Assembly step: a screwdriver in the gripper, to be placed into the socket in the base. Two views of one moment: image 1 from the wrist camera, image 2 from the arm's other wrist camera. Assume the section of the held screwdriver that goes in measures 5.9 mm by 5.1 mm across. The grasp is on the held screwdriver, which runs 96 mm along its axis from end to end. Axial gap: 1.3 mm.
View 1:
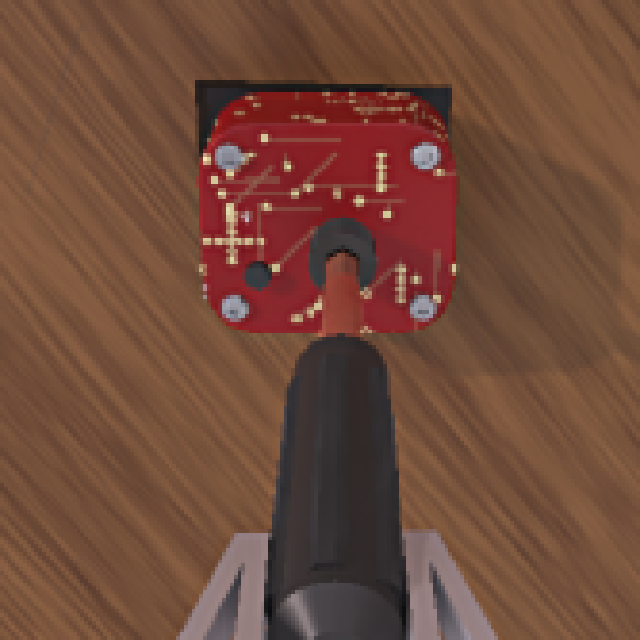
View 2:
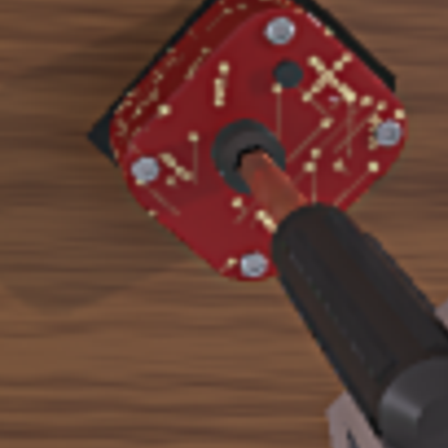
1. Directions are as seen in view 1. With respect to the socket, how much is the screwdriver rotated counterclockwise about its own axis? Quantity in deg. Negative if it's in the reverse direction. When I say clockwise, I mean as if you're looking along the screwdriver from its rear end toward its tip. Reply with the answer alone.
0
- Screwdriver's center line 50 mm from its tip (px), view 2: [333, 270]
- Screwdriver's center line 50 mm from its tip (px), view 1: [340, 415]
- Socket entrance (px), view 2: [253, 163]
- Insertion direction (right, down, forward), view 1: [0.01, -0.32, 0.95]
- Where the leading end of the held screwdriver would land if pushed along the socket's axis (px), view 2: [253, 163]
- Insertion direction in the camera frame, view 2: [0.00, -0.36, 0.93]
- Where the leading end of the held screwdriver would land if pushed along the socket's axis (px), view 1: [342, 264]
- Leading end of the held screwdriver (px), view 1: [342, 267]
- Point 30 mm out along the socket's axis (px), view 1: [341, 343]
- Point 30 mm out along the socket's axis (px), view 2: [294, 219]
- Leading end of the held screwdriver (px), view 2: [255, 165]
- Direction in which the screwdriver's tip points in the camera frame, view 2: [0.00, -0.36, 0.93]
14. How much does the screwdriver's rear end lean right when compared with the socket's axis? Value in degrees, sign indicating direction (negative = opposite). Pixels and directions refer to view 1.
0
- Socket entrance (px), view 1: [342, 265]
